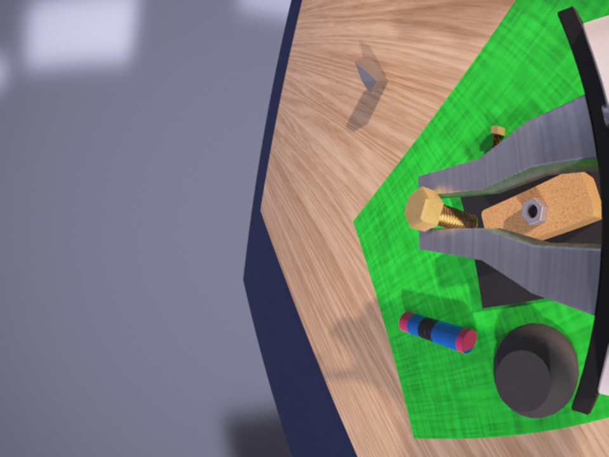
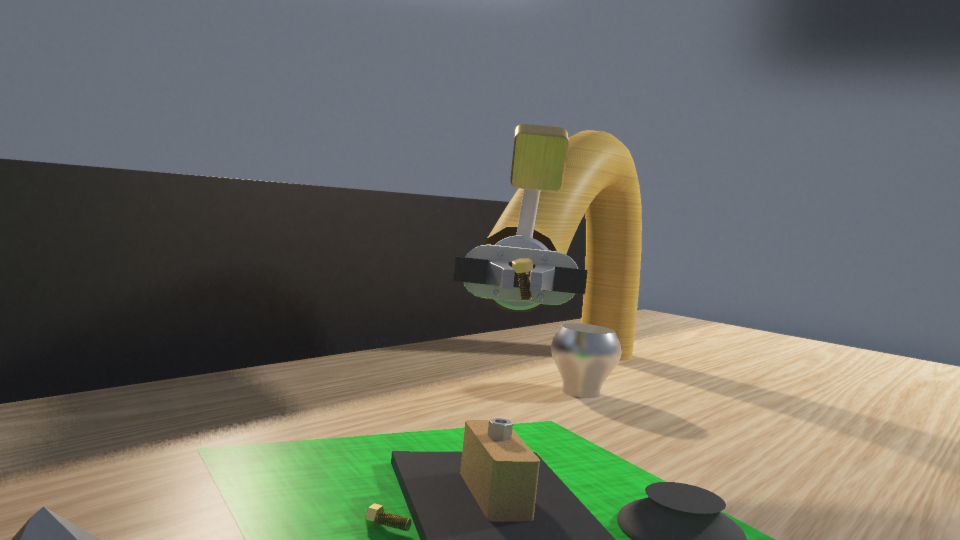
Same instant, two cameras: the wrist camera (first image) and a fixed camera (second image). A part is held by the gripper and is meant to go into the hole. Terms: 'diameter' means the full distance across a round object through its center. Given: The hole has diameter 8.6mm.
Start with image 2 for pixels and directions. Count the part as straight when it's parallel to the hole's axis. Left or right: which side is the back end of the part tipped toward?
Left
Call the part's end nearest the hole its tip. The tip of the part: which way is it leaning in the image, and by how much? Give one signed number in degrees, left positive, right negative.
-12°
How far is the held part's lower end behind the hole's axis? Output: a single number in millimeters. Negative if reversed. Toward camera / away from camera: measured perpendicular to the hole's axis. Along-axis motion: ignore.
12
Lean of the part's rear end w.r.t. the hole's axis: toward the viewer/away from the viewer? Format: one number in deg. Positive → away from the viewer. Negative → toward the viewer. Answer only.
-10
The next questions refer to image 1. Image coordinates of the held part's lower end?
(471, 224)
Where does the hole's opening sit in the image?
(531, 211)
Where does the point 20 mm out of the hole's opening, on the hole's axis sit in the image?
(517, 209)
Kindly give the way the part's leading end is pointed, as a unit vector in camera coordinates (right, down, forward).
[0.95, 0.21, 0.21]
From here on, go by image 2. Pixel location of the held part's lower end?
(526, 299)
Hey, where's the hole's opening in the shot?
(500, 421)
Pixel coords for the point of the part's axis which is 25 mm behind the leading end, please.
(522, 263)
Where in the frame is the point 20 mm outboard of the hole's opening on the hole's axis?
(503, 392)
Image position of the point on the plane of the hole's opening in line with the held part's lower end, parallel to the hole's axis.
(513, 417)
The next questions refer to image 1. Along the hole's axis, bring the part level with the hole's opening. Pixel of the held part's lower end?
(548, 226)
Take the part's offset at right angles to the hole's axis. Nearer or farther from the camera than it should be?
nearer
